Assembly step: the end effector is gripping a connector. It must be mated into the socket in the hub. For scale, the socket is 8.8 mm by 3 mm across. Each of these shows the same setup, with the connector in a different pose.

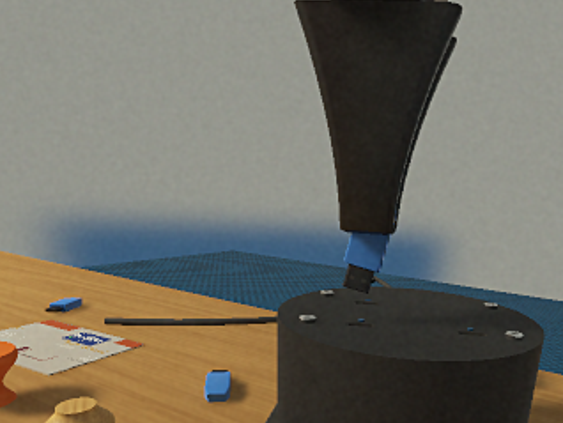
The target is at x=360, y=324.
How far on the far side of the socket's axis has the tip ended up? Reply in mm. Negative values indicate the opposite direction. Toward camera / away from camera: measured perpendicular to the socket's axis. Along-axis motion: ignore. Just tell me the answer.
4.1

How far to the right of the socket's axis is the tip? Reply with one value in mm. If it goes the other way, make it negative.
-2.1

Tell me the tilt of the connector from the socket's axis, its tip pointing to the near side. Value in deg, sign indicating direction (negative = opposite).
11

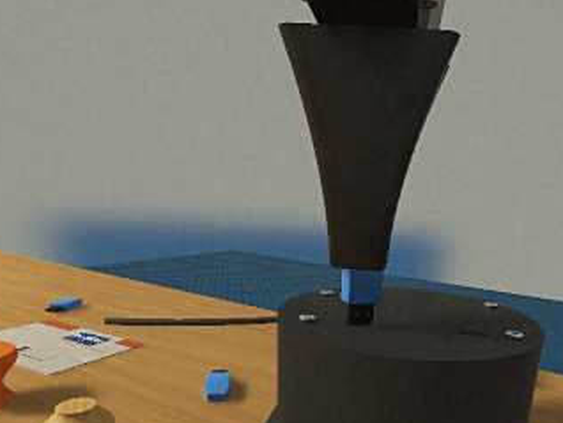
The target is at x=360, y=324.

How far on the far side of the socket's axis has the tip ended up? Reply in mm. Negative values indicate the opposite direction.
-1.4

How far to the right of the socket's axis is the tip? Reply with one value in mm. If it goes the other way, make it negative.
0.0

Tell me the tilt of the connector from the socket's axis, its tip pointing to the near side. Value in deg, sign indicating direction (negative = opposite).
0

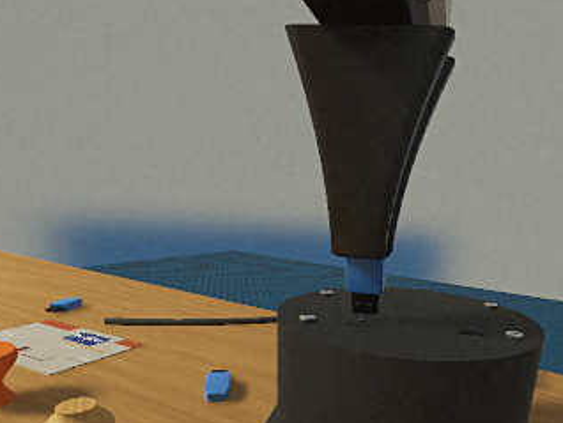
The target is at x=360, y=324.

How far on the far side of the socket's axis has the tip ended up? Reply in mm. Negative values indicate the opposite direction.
4.3

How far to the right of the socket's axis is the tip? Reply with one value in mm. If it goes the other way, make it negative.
1.1

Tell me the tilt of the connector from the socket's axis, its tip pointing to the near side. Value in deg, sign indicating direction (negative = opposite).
-4

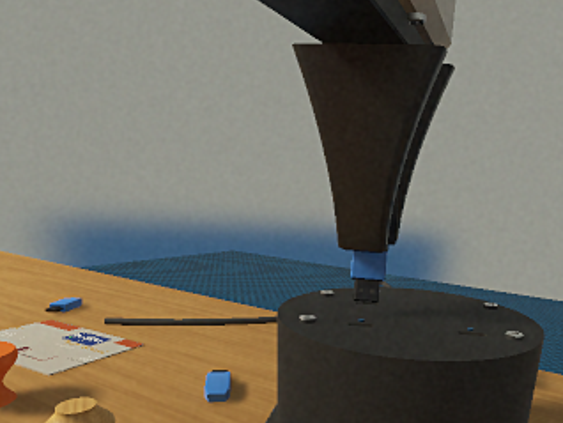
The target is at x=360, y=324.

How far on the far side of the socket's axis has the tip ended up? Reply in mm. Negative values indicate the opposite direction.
11.8

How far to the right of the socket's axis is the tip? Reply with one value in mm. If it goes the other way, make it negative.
1.3

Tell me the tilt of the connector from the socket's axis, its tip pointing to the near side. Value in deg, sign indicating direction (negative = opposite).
20

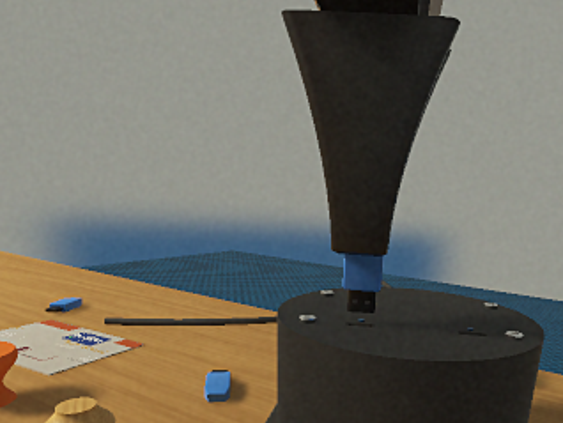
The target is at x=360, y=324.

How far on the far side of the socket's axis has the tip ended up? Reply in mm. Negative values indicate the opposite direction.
0.0

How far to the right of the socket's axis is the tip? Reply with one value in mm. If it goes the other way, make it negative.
0.0

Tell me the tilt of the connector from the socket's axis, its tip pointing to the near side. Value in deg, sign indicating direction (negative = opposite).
0

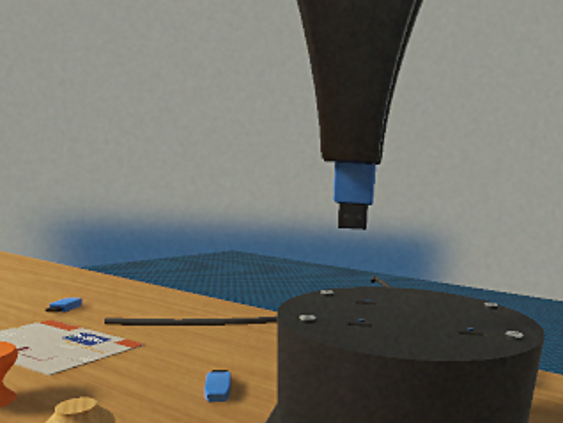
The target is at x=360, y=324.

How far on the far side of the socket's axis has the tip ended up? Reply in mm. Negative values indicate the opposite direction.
2.0

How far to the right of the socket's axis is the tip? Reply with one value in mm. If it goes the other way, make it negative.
-3.9

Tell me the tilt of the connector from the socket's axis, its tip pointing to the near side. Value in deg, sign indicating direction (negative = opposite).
6

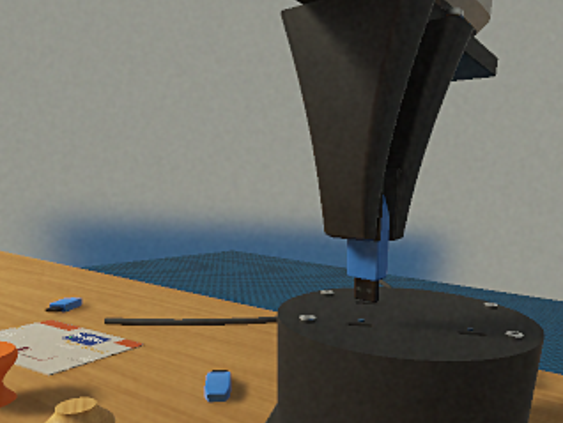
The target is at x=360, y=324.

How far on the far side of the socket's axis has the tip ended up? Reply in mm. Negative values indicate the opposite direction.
0.1

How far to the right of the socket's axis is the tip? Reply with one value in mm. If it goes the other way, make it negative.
1.3

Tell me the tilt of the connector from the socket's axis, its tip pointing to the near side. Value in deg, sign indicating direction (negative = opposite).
-3

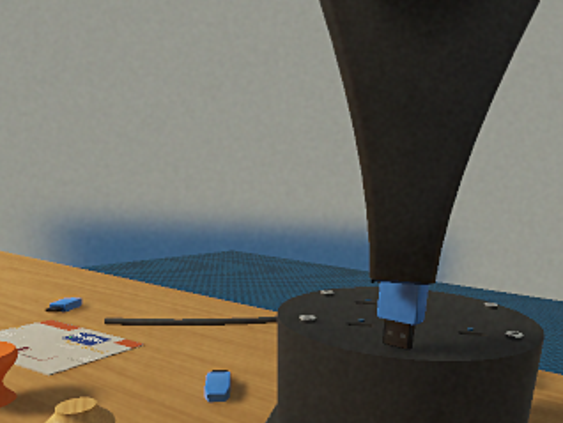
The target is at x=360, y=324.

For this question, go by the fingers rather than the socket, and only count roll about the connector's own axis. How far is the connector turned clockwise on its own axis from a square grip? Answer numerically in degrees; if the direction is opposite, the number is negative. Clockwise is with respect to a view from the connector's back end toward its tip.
25

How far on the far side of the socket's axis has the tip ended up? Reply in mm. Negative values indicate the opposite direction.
-20.5

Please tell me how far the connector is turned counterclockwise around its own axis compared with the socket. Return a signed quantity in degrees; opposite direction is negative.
-25

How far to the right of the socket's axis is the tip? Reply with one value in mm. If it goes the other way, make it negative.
10.6

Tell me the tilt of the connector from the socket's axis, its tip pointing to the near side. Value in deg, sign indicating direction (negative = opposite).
3
